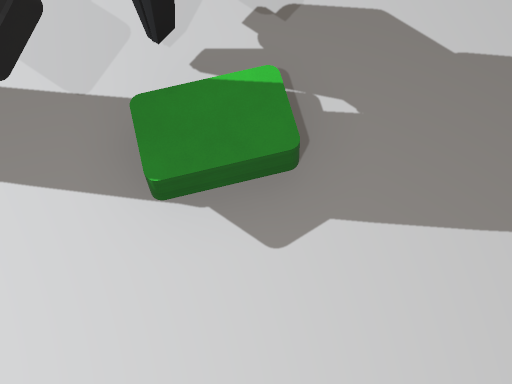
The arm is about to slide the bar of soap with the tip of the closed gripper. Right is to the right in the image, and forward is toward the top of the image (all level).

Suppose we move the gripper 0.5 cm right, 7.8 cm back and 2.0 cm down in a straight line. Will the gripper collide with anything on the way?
Yes
